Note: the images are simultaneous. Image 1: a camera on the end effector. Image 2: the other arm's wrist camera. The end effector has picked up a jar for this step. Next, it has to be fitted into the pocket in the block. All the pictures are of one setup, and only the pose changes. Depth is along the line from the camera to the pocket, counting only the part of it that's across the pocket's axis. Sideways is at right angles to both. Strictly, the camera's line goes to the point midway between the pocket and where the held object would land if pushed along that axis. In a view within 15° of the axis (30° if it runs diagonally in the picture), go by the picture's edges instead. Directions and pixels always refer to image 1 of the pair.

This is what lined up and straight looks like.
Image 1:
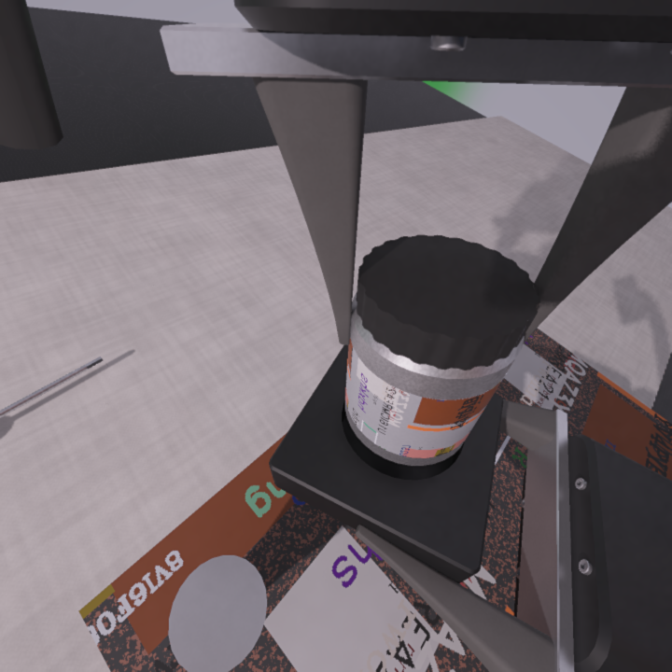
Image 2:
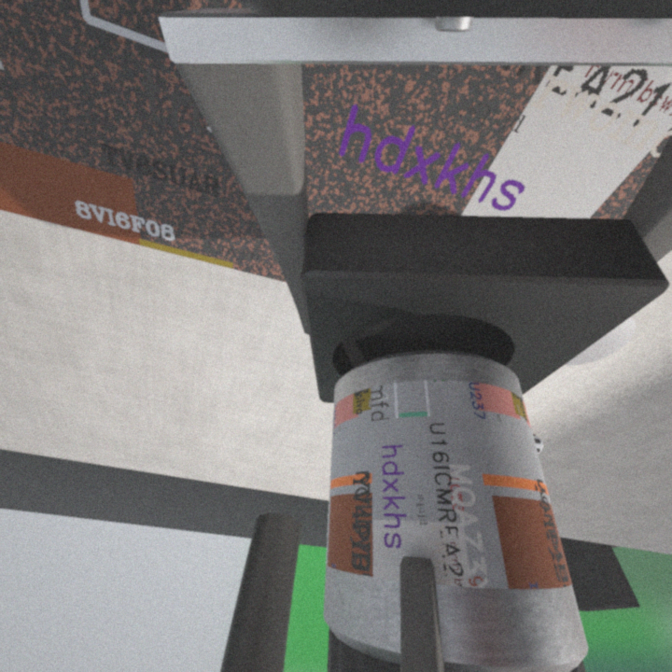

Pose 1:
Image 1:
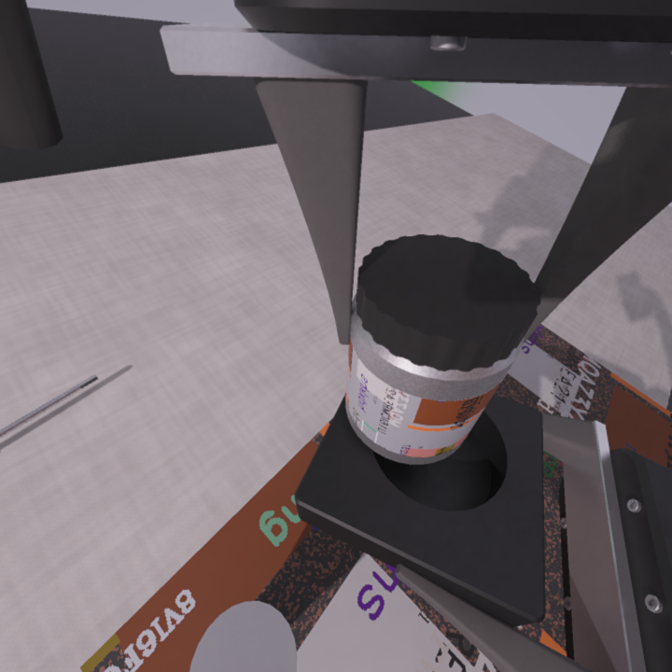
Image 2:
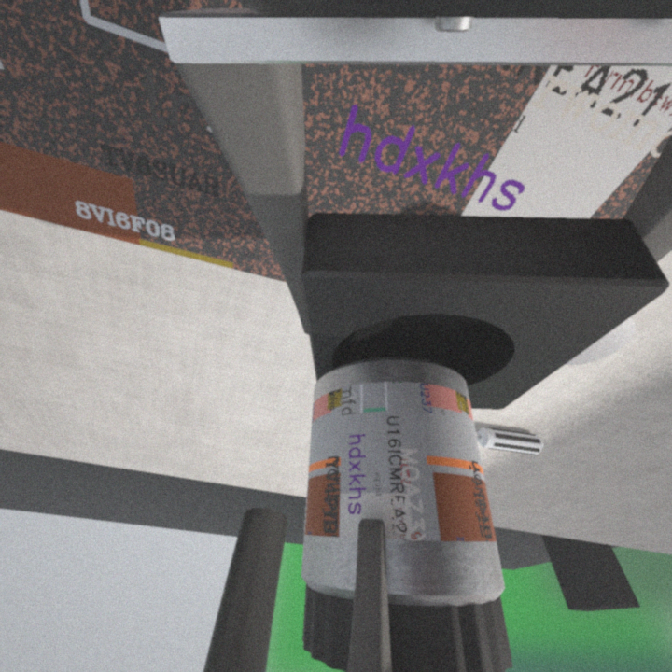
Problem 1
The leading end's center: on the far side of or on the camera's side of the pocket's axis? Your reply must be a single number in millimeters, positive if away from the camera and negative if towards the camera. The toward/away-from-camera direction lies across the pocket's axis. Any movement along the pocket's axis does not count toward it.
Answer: 7.0
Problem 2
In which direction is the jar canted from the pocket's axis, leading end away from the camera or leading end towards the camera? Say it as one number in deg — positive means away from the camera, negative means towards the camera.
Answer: 1
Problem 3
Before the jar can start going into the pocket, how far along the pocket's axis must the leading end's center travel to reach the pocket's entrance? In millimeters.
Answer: 2.8 mm
